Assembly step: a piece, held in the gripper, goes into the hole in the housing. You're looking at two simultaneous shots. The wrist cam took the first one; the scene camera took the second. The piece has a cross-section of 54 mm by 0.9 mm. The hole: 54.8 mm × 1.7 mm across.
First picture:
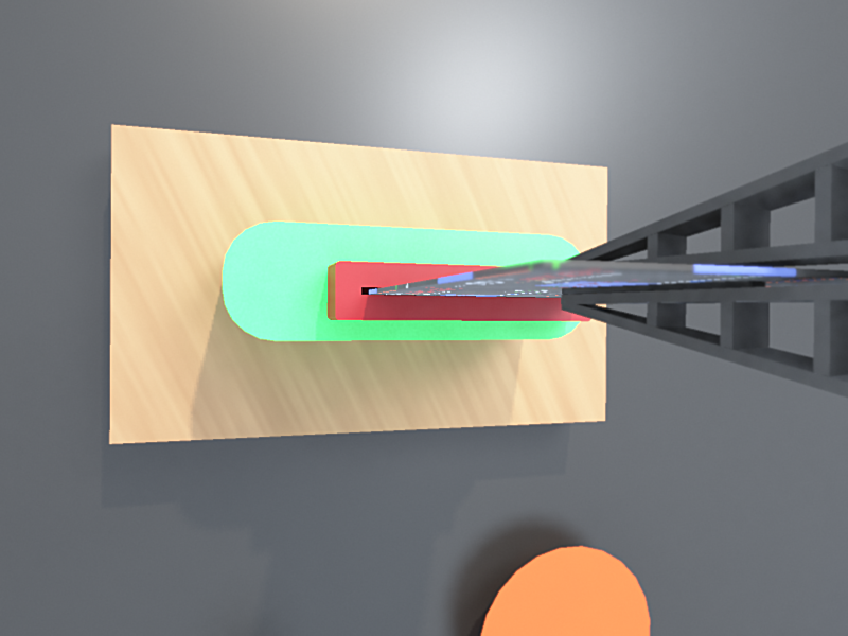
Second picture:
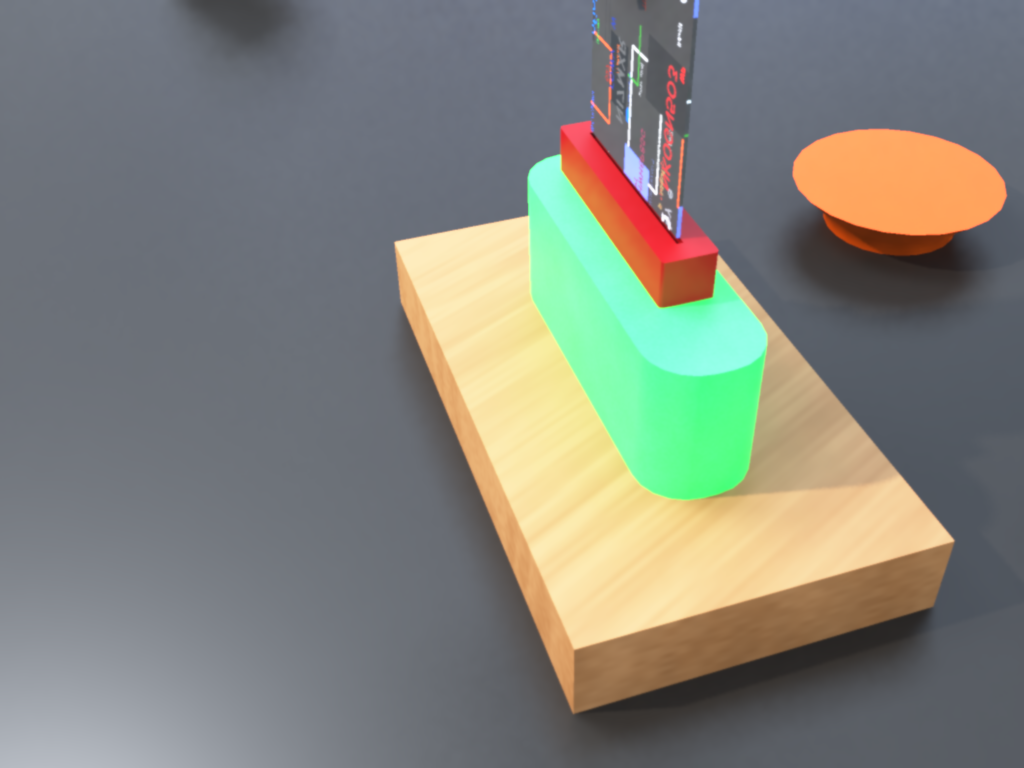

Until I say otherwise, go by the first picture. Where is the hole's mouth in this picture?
(471, 292)
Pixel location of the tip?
(476, 294)
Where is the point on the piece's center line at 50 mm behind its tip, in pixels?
(586, 284)
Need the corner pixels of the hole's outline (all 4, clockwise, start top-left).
(364, 287), (568, 291), (568, 298), (364, 294)
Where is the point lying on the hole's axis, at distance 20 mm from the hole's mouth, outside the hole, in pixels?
(505, 289)
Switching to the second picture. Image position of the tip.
(632, 180)
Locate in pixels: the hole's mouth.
(633, 183)
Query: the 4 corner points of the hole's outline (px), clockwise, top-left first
(590, 134), (596, 132), (682, 241), (675, 242)
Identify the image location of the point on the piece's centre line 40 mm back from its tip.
(639, 20)
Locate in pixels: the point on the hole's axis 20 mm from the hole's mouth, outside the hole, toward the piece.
(636, 107)
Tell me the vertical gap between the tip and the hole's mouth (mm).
0.2 mm
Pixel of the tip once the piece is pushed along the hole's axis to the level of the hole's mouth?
(632, 180)
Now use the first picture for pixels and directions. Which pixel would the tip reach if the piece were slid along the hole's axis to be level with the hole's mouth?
(476, 294)
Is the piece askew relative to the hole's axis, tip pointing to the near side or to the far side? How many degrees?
0.0°
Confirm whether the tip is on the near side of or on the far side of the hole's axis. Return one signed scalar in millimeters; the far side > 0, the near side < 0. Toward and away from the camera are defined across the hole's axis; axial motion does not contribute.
1.3
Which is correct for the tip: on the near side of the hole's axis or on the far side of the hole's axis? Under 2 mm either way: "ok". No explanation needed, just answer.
ok
